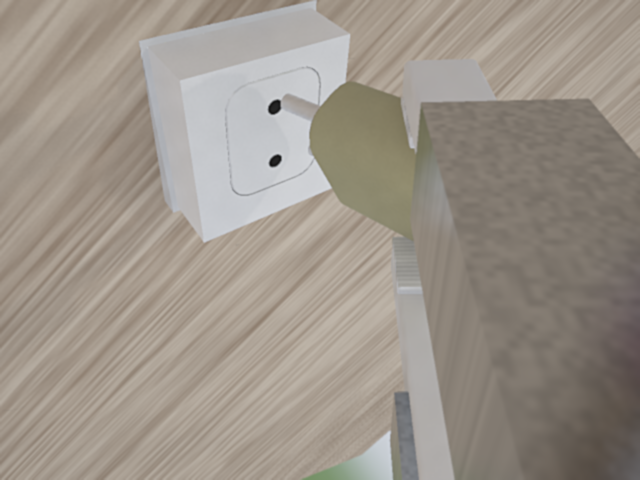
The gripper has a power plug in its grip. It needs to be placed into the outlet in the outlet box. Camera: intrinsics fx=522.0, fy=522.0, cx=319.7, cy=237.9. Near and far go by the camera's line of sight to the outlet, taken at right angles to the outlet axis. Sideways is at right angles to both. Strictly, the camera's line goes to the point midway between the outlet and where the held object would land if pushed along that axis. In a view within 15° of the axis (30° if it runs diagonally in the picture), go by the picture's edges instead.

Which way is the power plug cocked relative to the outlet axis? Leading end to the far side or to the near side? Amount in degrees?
Near side, 0.3 degrees
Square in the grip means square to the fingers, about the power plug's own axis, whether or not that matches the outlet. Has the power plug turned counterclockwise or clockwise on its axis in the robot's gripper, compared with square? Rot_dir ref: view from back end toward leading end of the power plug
Counterclockwise
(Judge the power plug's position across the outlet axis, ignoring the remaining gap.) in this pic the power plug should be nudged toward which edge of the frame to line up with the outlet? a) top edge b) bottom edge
b
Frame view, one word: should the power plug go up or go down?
down
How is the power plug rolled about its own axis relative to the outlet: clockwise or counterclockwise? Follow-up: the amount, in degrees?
Counterclockwise, 26.2 degrees
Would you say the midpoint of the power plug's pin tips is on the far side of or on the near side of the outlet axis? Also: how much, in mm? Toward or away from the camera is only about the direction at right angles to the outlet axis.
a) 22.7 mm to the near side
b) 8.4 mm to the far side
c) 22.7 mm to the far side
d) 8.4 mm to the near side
d
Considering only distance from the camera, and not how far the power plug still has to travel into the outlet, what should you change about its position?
Move it farther from the camera
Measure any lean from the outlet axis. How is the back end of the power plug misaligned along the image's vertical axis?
Tilted up
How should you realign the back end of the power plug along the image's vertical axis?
Tilt it down
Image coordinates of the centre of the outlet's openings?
(275, 135)
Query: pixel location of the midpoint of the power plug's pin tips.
(299, 125)
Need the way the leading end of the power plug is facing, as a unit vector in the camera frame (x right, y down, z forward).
[-0.72, -0.43, 0.54]
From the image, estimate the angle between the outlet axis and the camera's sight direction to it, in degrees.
46.1 degrees
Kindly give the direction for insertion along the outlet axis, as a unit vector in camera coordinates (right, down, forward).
[-0.58, -0.62, 0.54]
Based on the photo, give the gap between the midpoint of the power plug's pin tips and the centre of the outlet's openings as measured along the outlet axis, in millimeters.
12.4 mm
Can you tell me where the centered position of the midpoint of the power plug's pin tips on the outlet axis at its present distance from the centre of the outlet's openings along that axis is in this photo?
(298, 157)
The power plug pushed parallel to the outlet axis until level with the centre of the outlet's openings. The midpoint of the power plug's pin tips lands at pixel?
(275, 103)
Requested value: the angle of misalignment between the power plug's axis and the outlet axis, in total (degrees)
13.8 degrees
